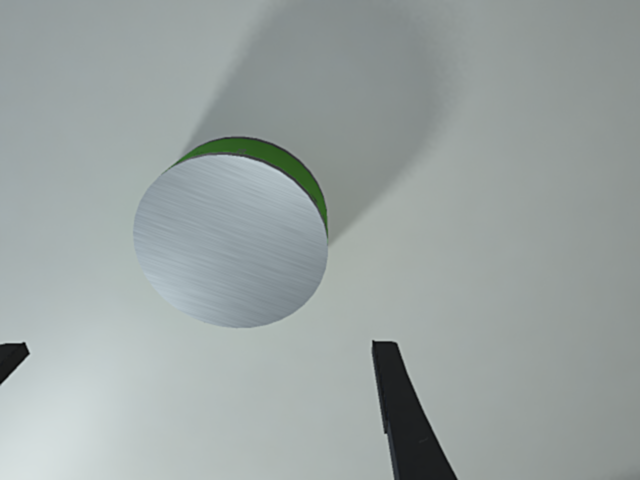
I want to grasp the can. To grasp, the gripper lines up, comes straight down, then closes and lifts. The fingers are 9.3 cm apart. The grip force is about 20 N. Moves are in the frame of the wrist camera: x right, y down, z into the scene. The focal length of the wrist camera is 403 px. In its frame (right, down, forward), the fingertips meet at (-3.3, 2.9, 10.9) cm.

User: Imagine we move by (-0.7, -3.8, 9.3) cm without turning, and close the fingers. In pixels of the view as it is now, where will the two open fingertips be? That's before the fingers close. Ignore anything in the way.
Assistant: (149, 223) and (334, 221)

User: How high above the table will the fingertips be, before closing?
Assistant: 0.7 cm

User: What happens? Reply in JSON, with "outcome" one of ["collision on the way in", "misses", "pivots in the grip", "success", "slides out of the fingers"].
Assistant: {"outcome": "success"}

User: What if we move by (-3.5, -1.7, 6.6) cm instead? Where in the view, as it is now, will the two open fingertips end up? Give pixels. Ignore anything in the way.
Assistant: (56, 266) and (270, 265)

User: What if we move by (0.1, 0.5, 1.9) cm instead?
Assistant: (75, 346) and (368, 344)

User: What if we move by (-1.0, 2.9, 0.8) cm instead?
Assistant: (11, 441) and (332, 441)

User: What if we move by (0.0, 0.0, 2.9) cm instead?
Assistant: (88, 325) and (360, 323)
